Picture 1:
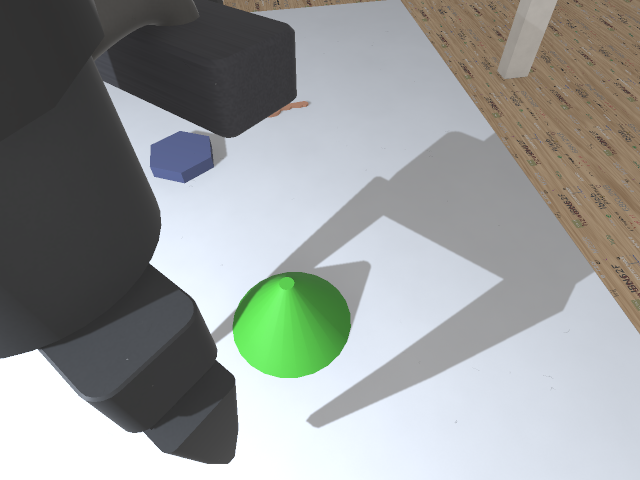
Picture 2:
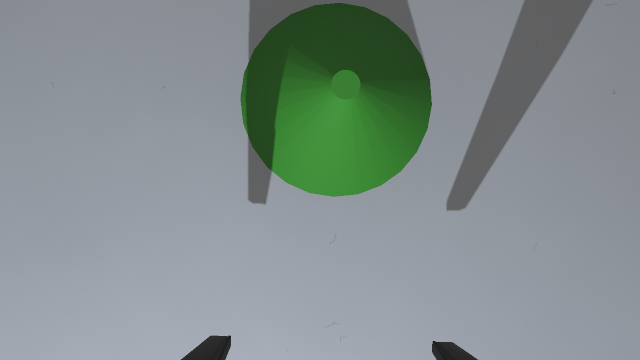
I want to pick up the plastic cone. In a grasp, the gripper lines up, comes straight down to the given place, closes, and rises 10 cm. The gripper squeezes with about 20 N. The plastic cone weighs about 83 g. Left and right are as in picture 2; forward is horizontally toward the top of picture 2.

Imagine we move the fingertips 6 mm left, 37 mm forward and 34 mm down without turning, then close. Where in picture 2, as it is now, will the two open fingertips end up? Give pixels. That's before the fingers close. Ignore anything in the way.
(231, 220) and (397, 226)

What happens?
The fingers miss it, and close on air.

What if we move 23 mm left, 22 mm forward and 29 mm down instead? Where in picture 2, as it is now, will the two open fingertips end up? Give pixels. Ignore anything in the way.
(188, 258) and (358, 264)
